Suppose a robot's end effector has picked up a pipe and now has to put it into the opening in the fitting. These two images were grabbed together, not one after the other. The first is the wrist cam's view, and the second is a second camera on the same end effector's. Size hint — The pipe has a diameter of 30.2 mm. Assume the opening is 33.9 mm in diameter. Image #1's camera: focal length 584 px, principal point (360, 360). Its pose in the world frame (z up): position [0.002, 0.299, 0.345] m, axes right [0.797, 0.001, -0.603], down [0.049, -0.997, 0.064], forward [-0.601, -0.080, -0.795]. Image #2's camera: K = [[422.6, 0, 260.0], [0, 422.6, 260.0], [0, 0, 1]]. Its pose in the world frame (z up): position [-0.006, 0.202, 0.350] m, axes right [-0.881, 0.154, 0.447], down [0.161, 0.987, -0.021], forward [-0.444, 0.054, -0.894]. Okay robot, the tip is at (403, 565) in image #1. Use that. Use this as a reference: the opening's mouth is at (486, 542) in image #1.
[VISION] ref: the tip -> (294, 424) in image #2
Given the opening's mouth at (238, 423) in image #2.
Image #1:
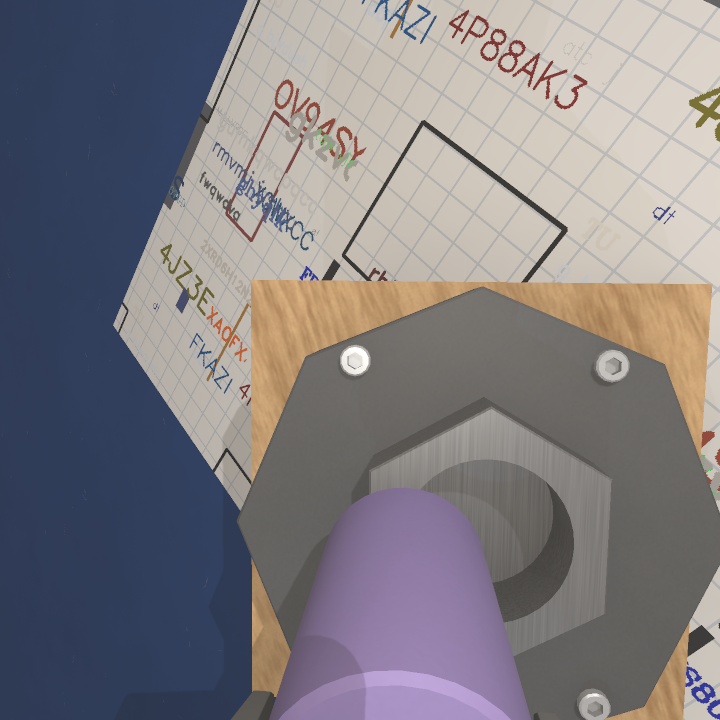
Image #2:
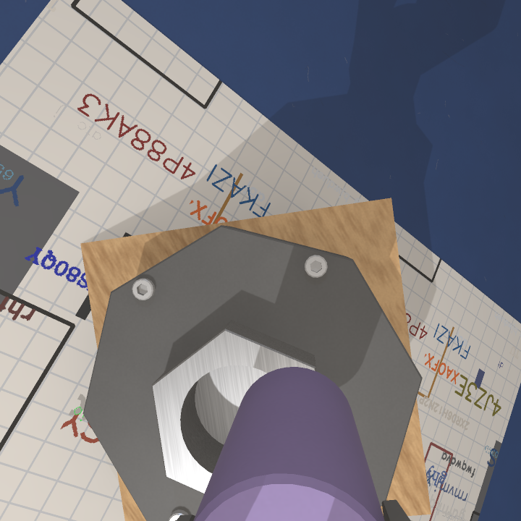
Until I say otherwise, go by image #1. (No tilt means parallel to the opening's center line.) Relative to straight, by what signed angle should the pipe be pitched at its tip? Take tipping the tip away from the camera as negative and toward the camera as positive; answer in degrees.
-2°
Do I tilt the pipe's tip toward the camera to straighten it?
No.
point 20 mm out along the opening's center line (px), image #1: (502, 590)
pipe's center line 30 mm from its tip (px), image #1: (401, 667)
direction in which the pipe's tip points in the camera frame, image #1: [0.08, -0.12, 0.99]
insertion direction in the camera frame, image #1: [0.09, -0.09, 0.99]
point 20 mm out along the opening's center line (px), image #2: (226, 461)
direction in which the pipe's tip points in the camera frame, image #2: [0.10, -0.03, 0.99]
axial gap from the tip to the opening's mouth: 8 mm
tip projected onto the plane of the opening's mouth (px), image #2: (295, 411)
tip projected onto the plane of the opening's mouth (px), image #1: (404, 547)
